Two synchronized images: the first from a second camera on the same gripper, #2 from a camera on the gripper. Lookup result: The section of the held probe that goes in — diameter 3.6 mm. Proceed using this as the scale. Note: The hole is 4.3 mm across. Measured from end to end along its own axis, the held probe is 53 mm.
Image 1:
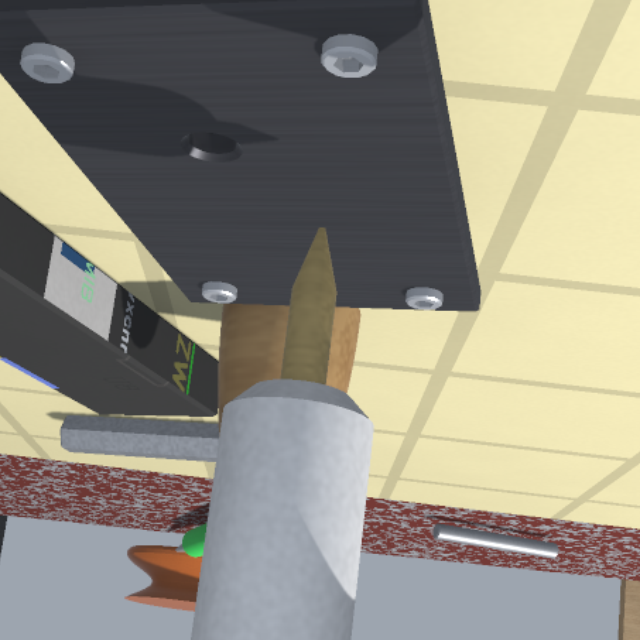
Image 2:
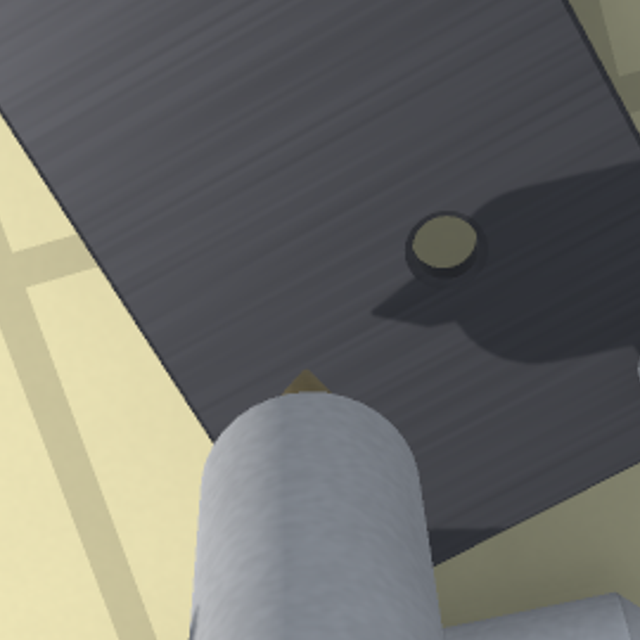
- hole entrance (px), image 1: [211, 147]
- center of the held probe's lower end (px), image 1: [322, 228]
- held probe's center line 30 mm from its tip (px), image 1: [276, 595]
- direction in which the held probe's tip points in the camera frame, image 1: [0.13, -0.96, 0.25]
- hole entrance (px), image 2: [446, 250]
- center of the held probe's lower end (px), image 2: [305, 373]
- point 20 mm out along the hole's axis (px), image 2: [473, 373]
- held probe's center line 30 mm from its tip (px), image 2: [315, 625]
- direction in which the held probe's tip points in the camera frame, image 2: [-0.02, -0.34, 0.94]
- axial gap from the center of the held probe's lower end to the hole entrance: 7.4 mm
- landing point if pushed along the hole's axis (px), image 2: [304, 328]
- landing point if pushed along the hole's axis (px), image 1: [332, 146]
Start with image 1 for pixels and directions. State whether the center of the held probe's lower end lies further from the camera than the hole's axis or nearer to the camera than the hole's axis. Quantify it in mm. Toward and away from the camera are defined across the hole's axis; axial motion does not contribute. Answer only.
nearer, 3.2 mm
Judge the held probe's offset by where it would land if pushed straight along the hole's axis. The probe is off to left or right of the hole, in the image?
Right
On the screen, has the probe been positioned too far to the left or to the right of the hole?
It has been positioned too far to the right.
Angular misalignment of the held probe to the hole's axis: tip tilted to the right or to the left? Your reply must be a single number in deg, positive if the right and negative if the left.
0.3
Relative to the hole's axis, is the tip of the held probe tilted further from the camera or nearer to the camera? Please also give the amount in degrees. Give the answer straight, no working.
further, 0.3°
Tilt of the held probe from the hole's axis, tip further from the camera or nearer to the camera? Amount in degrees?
further, 0.3°
